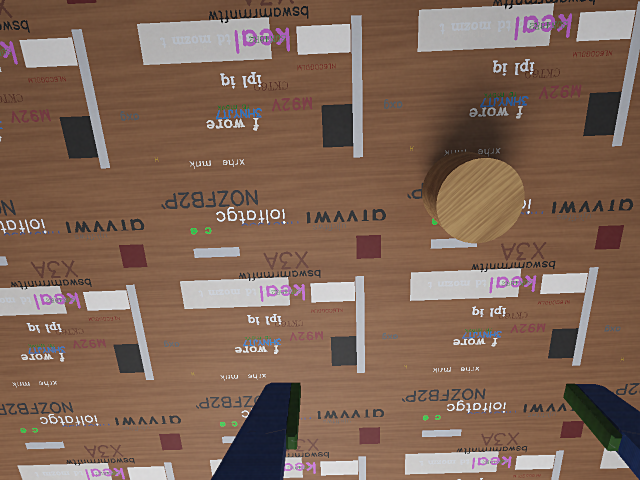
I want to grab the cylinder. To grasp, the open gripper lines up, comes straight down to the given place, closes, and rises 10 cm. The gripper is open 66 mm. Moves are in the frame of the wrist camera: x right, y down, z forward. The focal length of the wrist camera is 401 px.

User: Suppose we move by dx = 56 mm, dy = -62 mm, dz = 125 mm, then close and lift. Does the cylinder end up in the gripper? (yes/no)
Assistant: yes

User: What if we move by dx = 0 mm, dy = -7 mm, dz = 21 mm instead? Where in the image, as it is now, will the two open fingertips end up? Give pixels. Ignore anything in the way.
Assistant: (304, 340) and (521, 341)

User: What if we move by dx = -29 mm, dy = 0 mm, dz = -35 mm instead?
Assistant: (117, 465) and (518, 467)

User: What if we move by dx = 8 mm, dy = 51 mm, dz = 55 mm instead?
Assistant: (328, 468) and (498, 469)

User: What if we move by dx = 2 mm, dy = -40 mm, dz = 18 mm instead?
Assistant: (310, 231) and (533, 231)

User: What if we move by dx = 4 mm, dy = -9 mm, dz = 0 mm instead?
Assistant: (316, 352) and (579, 353)

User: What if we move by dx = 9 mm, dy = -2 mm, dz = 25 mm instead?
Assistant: (334, 351) and (544, 351)

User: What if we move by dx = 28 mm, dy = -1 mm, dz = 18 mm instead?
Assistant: (397, 362) and (621, 363)

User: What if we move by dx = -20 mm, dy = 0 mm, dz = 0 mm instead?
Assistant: (222, 388) and (485, 389)
